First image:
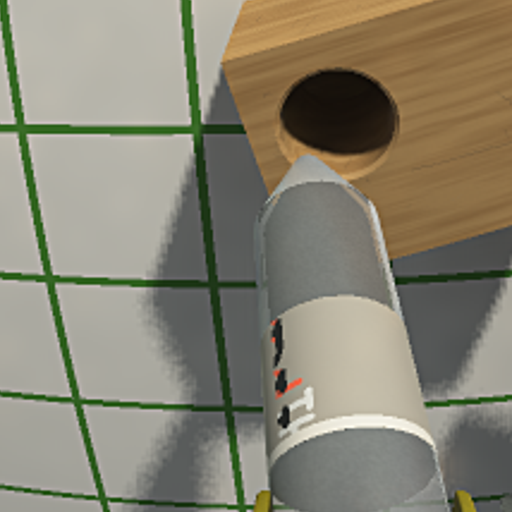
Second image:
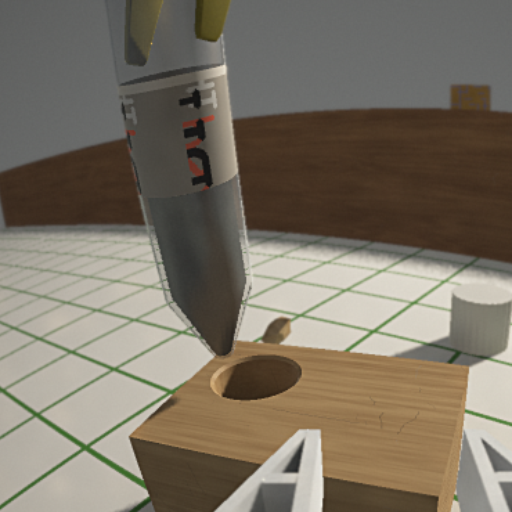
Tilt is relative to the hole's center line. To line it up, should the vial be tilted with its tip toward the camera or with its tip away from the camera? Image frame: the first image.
Tilt it 9° with its tip away from the camera.
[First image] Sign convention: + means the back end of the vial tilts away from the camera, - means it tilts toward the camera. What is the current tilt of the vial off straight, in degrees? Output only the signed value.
+9
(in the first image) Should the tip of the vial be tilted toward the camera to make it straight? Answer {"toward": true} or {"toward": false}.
{"toward": false}
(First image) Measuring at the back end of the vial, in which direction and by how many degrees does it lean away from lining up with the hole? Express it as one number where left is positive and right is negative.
-7°
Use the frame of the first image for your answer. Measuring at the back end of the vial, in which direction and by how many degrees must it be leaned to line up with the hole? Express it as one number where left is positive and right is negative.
+7°
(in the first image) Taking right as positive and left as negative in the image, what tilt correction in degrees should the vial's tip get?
7°
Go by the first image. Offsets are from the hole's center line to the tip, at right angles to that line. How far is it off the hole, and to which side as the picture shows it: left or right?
6.7 mm to the left
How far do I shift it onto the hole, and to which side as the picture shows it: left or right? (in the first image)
6.7 mm to the right
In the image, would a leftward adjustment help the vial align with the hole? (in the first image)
No
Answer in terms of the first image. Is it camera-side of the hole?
No.
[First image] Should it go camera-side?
Yes.
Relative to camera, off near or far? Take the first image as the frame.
Far
